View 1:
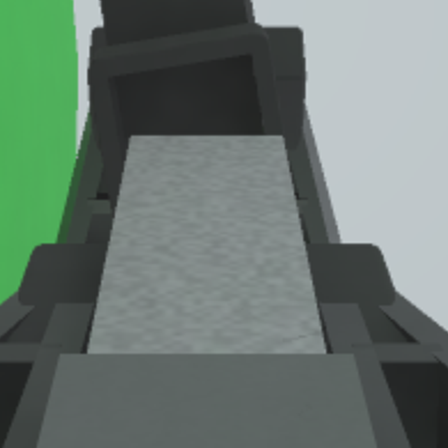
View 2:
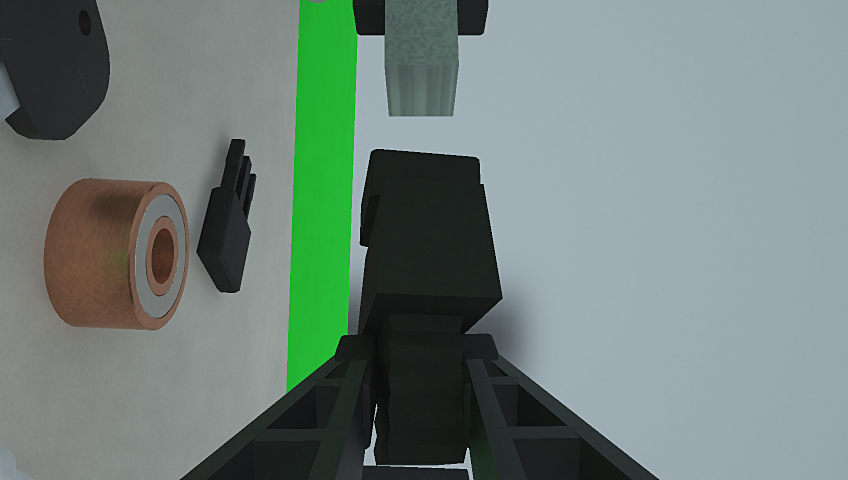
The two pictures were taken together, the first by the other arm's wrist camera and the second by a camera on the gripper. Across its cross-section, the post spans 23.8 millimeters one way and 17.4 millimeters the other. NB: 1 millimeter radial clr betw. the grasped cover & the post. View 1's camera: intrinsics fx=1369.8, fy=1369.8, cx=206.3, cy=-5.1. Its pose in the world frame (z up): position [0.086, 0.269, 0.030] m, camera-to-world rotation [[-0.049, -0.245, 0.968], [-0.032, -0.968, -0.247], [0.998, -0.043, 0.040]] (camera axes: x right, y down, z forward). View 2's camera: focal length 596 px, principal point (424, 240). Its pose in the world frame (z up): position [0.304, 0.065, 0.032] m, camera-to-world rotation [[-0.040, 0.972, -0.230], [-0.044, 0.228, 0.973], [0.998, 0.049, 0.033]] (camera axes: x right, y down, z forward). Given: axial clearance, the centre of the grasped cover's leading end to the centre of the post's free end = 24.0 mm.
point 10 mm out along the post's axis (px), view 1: (206, 207)

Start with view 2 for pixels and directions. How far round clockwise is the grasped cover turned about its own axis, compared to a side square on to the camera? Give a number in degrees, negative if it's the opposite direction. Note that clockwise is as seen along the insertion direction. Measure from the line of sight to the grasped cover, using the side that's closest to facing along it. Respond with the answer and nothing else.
9
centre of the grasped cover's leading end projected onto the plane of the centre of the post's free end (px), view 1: (193, 218)
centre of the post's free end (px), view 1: (206, 235)
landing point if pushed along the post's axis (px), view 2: (415, 97)

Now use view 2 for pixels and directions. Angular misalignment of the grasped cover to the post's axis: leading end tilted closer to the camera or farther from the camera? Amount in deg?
4° farther
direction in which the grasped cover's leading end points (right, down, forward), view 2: [-0.01, -0.93, 0.37]
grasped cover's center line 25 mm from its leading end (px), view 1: (196, 122)

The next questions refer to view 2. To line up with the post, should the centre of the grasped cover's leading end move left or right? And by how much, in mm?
1.5 mm right

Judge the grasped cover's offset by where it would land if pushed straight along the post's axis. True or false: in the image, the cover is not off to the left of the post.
False
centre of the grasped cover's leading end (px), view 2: (415, 183)
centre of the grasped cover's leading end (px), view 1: (195, 159)
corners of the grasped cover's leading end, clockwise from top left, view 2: (371, 147), (481, 156), (451, 212), (360, 206)

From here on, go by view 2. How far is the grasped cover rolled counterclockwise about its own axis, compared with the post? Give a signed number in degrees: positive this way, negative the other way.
-9

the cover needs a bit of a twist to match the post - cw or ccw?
ccw
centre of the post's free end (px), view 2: (421, 92)

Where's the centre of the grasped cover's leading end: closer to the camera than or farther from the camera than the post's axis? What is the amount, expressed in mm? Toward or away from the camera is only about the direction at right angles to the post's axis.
1.9 mm farther

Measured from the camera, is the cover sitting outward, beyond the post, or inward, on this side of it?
Outward
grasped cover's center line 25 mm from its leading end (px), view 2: (416, 281)

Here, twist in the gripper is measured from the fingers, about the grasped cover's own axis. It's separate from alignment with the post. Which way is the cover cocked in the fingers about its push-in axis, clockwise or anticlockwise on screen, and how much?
clockwise, 9°
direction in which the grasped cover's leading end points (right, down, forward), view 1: [0.00, 0.10, -0.99]
